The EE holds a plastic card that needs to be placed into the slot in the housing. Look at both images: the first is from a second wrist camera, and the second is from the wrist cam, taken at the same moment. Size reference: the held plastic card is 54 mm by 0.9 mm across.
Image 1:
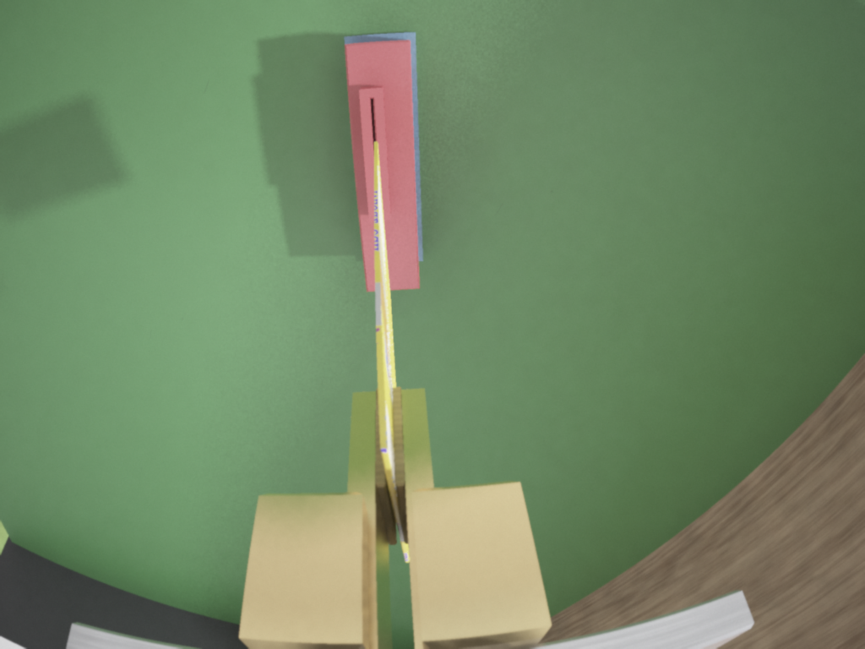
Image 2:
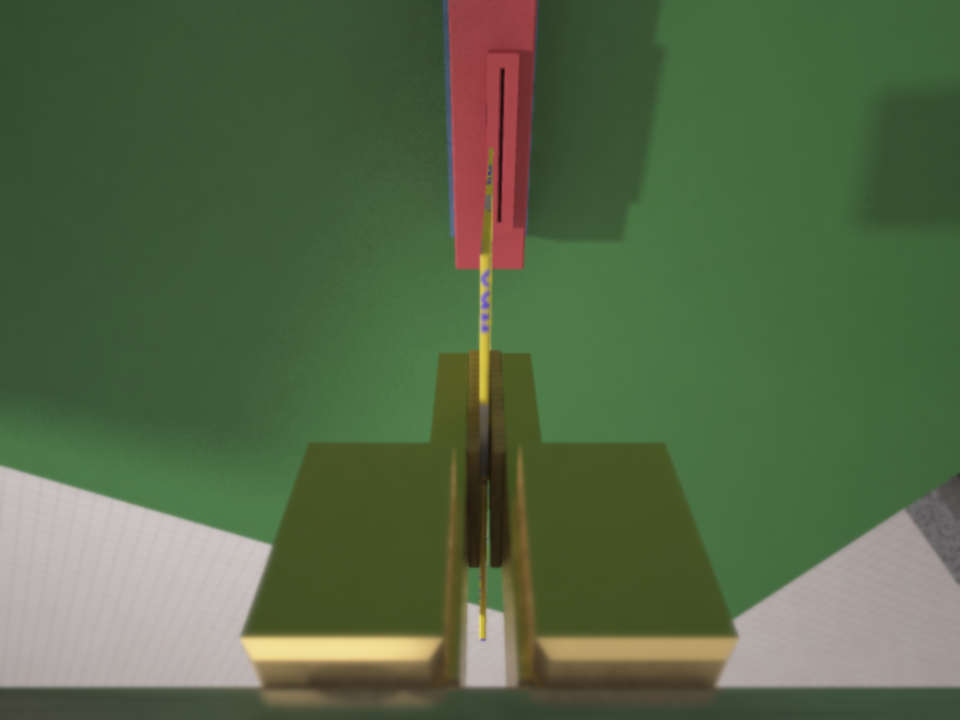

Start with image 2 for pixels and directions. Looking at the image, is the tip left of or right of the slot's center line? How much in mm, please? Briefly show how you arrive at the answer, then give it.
Tip at (490, 263), slot at (501, 151)
Gap along the axis ≈ 82.9 mm
Pushed straight in, it lands at (486, 153)
Its miss has a component of 14.3 px left
Scale that way ≈ 2.79 px/mm
Offset = 14.3 / 2.79 = 5.1 mm
Answer: 5.1 mm left
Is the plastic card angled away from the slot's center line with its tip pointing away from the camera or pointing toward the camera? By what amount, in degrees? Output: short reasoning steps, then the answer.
If it were straight, the plastic card would be seen about 28° from end-on
It's seen about 17° from end-on
Its tail end leans 28 - 17 = 11° toward the camera, so its tip points away from the camera
Answer: 11° away
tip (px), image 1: (382, 226)
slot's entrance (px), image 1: (375, 157)
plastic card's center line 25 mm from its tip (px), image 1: (384, 282)
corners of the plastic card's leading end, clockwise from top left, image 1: (374, 146), (378, 145), (389, 291), (387, 291)
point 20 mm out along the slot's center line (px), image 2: (502, 171)
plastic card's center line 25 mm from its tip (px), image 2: (489, 298)
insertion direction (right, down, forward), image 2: [0.00, -0.61, 0.79]
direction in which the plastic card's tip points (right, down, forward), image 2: [0.02, -0.44, 0.90]
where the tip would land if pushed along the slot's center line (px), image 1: (386, 155)
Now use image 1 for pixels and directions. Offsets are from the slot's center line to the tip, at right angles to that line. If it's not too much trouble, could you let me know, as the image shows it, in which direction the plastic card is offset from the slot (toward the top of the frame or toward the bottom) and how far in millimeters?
Toward the top of the frame, 0.6 mm
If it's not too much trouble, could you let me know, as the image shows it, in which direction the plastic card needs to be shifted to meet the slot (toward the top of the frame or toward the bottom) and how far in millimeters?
Toward the bottom of the frame, 0.6 mm
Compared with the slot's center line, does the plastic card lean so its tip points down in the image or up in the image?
up
